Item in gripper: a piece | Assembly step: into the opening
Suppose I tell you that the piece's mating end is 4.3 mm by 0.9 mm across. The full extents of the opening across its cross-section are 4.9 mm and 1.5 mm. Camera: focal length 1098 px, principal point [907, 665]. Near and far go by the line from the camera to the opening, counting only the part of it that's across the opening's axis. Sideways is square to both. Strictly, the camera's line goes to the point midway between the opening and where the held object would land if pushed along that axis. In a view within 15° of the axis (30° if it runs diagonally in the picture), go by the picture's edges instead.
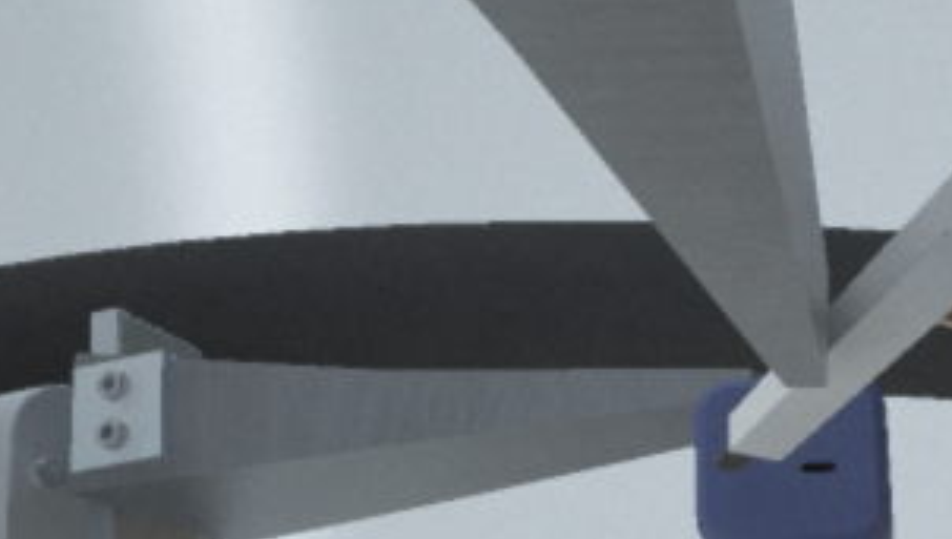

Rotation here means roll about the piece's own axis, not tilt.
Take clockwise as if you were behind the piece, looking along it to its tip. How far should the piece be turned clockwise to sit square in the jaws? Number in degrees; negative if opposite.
-1

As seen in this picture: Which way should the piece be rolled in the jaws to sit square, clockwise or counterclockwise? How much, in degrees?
Counterclockwise, 1°

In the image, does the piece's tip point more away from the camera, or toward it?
Away
